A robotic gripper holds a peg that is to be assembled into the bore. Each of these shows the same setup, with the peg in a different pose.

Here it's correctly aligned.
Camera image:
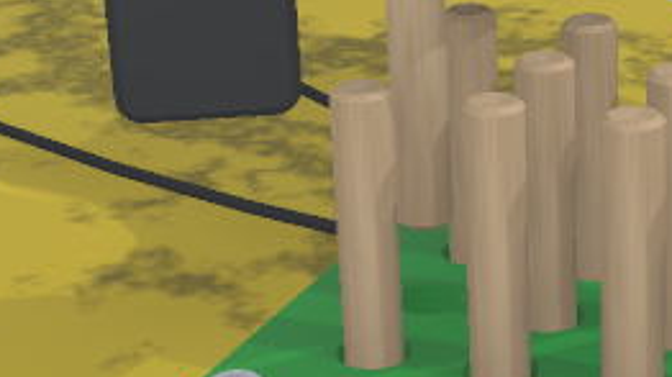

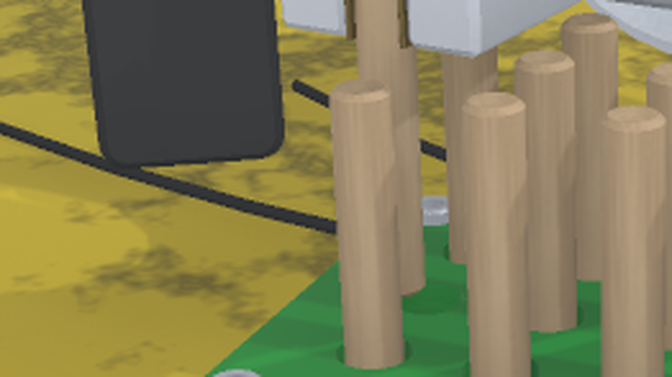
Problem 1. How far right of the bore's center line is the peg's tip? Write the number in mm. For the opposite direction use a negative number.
-3

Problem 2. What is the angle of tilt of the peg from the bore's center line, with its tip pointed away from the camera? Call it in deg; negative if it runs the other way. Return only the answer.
0

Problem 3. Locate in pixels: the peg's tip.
(397, 289)

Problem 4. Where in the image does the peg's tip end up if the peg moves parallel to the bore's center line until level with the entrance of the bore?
(398, 304)

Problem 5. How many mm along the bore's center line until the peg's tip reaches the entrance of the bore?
2 mm

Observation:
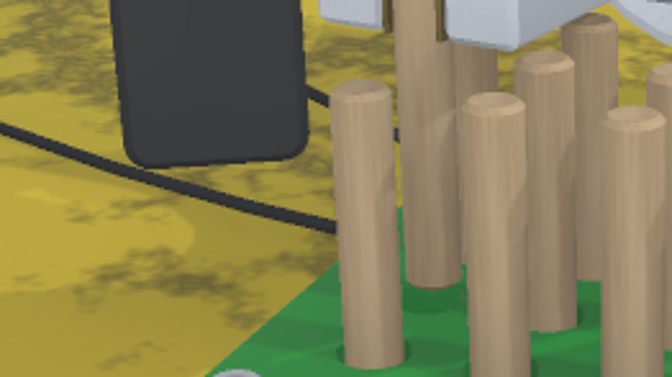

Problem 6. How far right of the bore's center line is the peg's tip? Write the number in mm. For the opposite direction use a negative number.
+1

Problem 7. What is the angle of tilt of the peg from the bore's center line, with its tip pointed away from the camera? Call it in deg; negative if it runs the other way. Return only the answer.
0

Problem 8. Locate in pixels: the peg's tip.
(434, 281)

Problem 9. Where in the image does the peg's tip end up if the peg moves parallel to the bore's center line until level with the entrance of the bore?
(435, 300)

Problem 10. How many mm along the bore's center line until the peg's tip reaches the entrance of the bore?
2 mm

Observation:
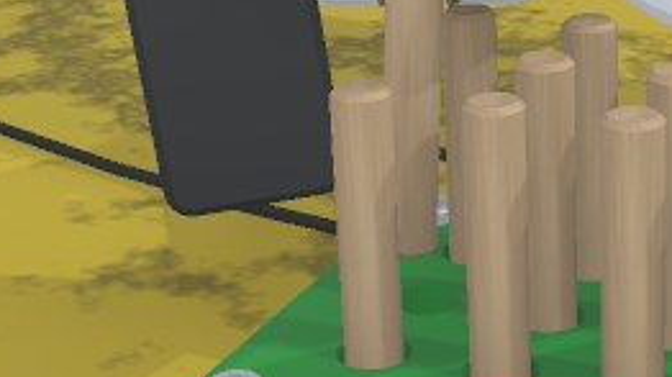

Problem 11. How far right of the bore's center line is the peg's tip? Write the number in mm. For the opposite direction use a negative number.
-2

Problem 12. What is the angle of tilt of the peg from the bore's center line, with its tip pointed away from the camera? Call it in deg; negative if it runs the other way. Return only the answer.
0

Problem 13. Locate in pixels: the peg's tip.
(408, 249)

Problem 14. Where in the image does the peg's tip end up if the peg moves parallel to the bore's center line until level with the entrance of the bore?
(410, 288)

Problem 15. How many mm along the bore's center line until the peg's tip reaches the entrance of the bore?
5 mm

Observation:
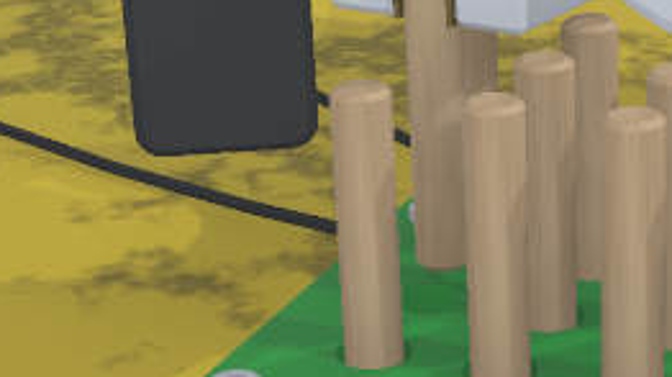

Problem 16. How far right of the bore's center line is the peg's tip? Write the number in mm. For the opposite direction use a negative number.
+2

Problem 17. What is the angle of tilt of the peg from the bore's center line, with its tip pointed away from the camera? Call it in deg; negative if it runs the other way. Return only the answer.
0

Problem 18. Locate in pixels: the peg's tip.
(444, 262)

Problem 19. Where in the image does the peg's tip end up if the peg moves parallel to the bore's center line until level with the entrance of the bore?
(444, 284)

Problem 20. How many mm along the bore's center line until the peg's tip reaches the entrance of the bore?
3 mm

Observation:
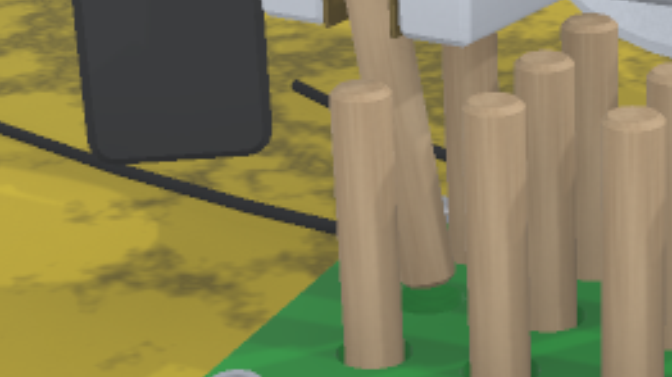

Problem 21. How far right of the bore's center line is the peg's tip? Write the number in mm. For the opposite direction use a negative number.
0

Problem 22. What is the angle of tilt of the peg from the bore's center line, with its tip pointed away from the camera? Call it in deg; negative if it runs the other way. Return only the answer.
-5

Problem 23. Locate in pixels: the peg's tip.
(429, 281)

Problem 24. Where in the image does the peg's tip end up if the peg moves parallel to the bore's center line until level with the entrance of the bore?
(430, 304)

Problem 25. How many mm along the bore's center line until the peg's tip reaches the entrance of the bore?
3 mm

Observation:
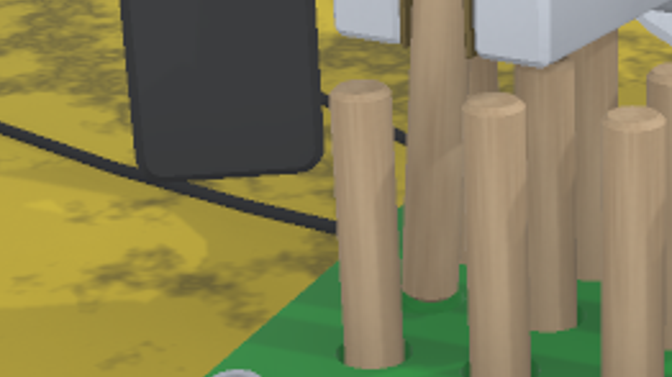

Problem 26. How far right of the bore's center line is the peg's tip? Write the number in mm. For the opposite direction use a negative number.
0

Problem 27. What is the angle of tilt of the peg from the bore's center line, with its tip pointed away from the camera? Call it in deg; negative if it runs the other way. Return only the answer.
+4

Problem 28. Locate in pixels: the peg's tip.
(429, 291)

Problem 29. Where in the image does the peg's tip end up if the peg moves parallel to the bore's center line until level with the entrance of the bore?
(430, 312)

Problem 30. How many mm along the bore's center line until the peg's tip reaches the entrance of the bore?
3 mm

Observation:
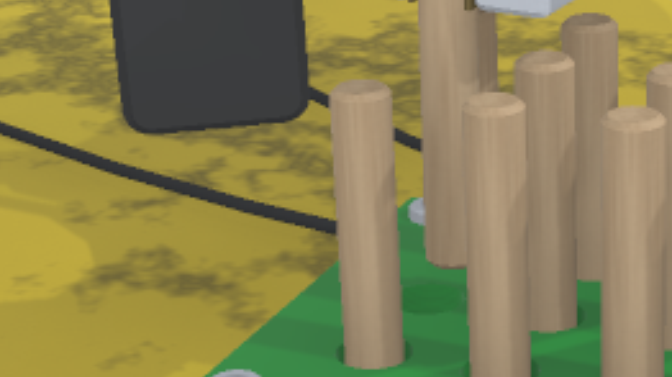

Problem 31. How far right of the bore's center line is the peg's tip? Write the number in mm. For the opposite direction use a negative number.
+3

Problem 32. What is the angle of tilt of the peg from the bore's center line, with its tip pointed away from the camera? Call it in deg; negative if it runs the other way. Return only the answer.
-2

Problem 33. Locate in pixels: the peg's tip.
(454, 261)

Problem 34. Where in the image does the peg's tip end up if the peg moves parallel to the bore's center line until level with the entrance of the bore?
(456, 310)

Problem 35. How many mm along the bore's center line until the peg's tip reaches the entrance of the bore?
6 mm
